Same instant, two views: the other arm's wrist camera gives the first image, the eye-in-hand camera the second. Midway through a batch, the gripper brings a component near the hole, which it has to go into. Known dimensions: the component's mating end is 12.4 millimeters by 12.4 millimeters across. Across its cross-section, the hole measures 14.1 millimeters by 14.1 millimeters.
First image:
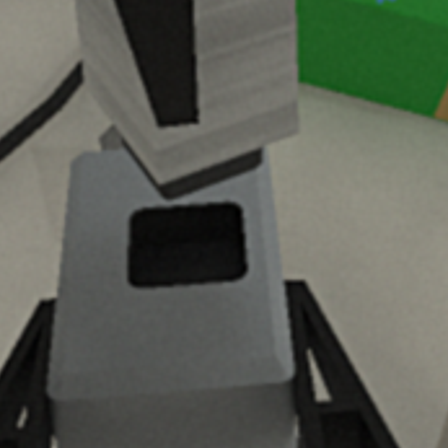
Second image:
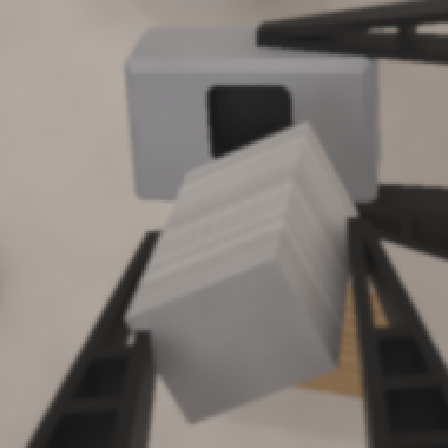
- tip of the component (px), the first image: [191, 155]
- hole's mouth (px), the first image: [186, 243]
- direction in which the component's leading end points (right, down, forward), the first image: [0.03, 0.88, 0.47]
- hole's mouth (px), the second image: [250, 124]
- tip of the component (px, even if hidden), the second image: [277, 171]
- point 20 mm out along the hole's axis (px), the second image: [230, 182]
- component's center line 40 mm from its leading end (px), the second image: [233, 334]
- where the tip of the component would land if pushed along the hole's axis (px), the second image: [292, 115]
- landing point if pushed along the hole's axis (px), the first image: [201, 284]

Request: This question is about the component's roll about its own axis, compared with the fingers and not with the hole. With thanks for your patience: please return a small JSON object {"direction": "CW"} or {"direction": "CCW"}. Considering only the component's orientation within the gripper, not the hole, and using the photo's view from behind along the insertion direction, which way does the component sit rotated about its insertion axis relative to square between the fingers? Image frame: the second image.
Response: {"direction": "CCW"}

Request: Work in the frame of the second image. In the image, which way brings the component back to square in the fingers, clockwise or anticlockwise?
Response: clockwise

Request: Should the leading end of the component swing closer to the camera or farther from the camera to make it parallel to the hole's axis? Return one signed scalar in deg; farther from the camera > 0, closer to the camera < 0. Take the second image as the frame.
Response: 0

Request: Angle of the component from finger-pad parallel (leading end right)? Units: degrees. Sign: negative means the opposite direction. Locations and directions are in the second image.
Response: 8

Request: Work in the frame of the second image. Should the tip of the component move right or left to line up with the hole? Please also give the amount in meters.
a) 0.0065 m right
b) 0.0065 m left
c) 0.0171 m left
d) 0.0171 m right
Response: b

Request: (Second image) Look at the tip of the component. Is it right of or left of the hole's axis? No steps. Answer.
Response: right

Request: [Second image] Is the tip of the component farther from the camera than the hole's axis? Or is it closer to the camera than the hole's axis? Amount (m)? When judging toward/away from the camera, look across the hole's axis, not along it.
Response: closer, 0.0039 m

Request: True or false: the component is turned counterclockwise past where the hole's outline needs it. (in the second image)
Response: True

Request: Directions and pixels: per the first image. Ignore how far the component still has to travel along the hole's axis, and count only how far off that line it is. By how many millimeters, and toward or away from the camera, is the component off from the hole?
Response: 7.5 mm toward the camera.

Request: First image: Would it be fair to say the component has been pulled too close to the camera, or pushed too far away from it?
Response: pulled
